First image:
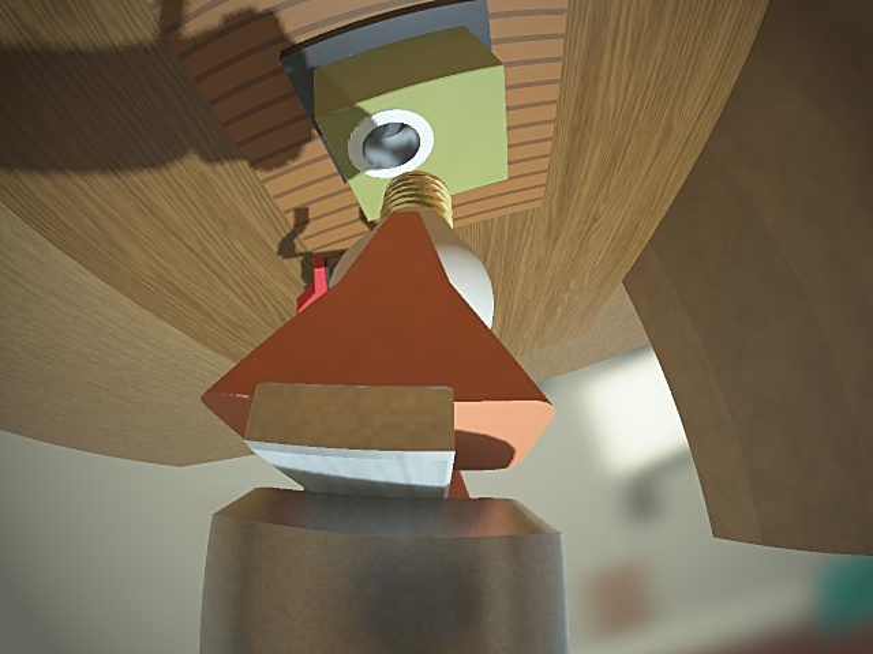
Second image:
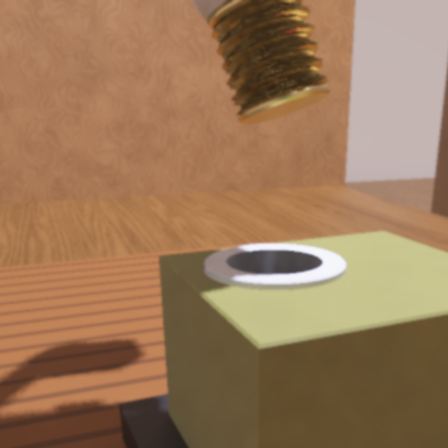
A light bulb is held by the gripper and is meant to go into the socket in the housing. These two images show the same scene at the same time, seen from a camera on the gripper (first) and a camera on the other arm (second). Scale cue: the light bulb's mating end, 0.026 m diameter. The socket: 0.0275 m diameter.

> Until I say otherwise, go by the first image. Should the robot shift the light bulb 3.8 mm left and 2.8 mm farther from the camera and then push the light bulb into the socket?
No. Swing the light bulb's back end 12 degrees right and 16 degrees farther from the camera, pivoting on its leading end. Then make that move, and slide it straight in.
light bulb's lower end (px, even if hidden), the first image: (417, 197)
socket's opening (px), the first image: (391, 146)
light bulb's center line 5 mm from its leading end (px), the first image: (416, 204)
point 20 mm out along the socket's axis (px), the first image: (399, 173)
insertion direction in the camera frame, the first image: [-0.25, -0.88, 0.39]
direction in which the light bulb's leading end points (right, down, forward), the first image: [0.00, -0.80, 0.61]
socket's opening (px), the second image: (274, 260)
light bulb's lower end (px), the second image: (284, 109)
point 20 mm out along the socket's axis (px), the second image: (275, 188)
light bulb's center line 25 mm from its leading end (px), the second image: (256, 10)
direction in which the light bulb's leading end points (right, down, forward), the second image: [0.30, 0.93, 0.20]
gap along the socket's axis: 39.9 mm
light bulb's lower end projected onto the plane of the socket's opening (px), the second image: (282, 257)
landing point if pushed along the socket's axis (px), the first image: (398, 139)
